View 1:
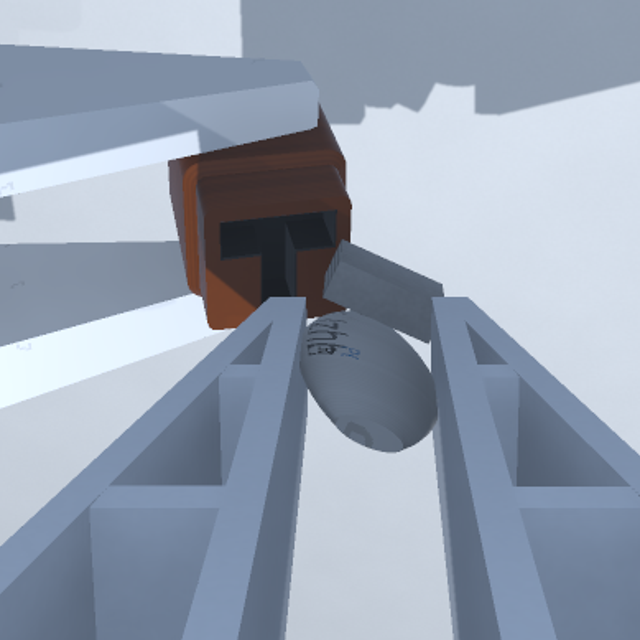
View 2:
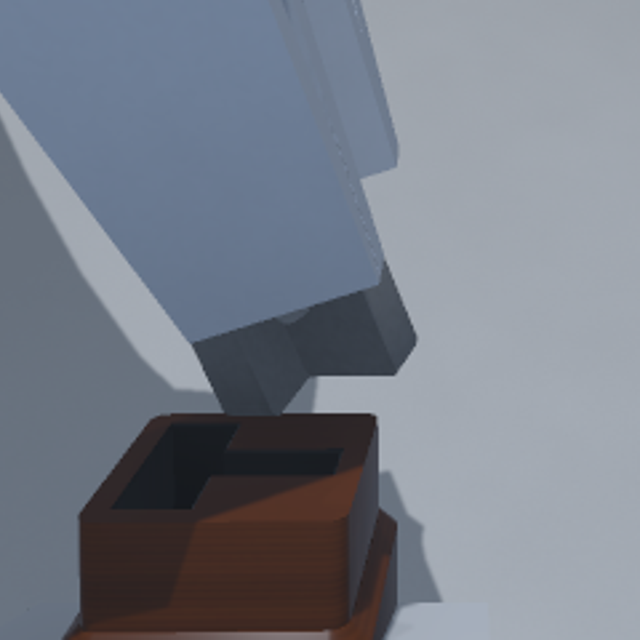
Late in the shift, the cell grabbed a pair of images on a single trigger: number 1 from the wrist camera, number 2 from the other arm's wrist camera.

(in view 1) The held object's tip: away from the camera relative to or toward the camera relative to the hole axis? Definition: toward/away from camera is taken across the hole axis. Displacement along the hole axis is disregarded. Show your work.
View 1: leading end at (368, 307), hole at (278, 264)
View 2: leading end at (339, 361), hole at (241, 462)
Let g be the gap along the axis, d the offset away from view 1's camera, and s the offset to the right in view 1
s ≈ 8.8 mm
In view 1 it looks 8.7 mm out along the axis: 0.61 g + 0.79 d - 0.04 s = 8.7
In view 2 it looks 7.1 mm out along the axis: 0.92 g + 0.03 d + 0.4 s = 7.1
Solving: g = 3.6 mm, d = 8.7 mm
Answer: away
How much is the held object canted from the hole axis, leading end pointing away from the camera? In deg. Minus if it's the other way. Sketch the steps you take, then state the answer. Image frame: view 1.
If it were straight, the held object would be seen about 41° from end-on
It's seen about 20° from end-on
Its rear end leans 41 - 20 = 21° toward the camera, so its leading end points away from the camera
Answer: +21
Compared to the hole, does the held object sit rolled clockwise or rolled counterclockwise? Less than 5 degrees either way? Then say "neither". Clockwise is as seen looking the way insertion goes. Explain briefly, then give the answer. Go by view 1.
Across its leading end, its midline runs from (321, 286) to (415, 328)
Matched to the hole, that would run from (317, 307) to (420, 307)
So it's rolled about 25° clockwise
Answer: clockwise
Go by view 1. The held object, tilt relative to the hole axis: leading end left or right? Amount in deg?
8 degrees right
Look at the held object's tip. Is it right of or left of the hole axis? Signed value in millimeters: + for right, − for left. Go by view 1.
+8.8
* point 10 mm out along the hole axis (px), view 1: (294, 313)
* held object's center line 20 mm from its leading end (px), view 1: (368, 369)
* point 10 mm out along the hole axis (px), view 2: (239, 330)
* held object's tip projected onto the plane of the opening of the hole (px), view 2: (340, 404)
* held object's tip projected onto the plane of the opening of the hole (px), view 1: (361, 290)
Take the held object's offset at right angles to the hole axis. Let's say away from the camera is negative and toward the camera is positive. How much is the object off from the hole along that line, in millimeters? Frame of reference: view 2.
-9.7 mm
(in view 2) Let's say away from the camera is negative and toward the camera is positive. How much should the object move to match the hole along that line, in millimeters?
+9.7 mm
